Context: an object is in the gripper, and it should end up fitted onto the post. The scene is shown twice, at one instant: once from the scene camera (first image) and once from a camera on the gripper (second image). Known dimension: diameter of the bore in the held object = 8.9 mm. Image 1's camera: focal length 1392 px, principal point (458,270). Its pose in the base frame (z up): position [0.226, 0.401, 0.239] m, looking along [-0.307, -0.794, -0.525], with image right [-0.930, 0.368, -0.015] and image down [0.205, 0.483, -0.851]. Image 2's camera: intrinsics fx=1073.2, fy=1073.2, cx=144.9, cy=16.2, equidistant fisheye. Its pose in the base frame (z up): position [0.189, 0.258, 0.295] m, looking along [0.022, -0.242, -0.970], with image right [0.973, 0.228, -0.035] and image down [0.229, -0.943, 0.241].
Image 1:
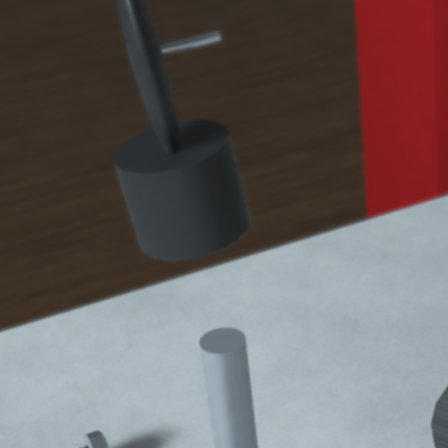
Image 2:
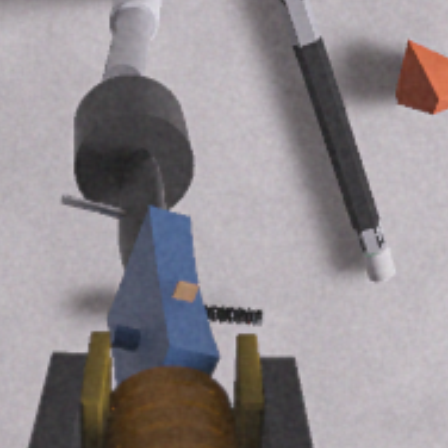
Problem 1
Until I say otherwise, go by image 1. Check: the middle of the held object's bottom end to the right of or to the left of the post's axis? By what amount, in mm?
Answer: left, 2.2 mm
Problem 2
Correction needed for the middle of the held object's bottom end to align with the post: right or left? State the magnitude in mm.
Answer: right, 2.2 mm
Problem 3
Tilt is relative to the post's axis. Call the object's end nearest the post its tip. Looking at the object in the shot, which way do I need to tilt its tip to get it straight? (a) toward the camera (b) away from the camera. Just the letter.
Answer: b
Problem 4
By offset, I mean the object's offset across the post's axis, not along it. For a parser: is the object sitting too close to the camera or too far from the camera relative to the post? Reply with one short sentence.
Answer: It is too close to the camera.
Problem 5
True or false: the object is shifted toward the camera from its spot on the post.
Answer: True
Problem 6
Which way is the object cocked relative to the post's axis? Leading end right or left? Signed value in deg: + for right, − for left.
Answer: 7
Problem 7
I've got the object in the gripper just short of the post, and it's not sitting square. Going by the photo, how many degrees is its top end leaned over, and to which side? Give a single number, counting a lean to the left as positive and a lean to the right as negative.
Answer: 7°
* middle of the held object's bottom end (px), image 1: (195,232)
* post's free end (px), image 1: (222,340)
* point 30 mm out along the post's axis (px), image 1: (203,191)
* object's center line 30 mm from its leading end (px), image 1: (149,67)
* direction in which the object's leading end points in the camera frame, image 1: [0.15, 0.85, 0.51]
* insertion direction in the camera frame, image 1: [0.01, 0.85, 0.52]
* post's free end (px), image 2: (122,84)
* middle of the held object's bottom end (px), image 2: (129,125)
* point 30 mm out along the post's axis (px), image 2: (112,139)
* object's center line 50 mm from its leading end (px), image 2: (149,286)
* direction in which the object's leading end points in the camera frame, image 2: [-0.07, -0.32, 0.94]
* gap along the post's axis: 22.9 mm
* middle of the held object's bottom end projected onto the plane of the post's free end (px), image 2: (134,84)
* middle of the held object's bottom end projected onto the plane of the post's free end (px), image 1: (210,344)
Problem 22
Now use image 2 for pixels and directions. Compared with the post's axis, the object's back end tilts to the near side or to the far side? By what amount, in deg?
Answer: far side, 4°
